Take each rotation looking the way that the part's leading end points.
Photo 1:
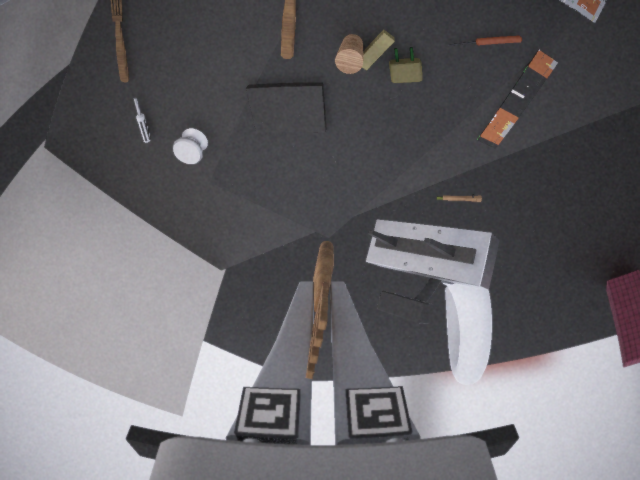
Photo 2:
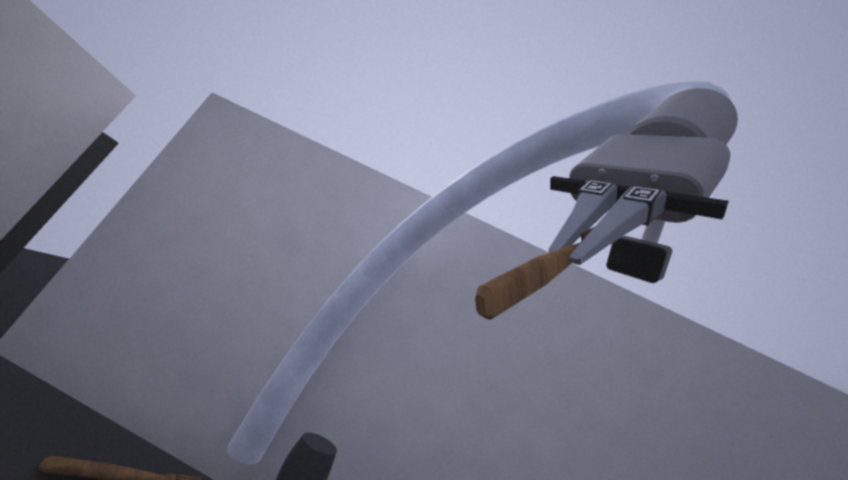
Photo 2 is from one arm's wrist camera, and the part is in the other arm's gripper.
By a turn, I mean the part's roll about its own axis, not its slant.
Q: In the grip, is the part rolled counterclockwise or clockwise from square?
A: Clockwise
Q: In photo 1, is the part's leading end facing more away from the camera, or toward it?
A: Away
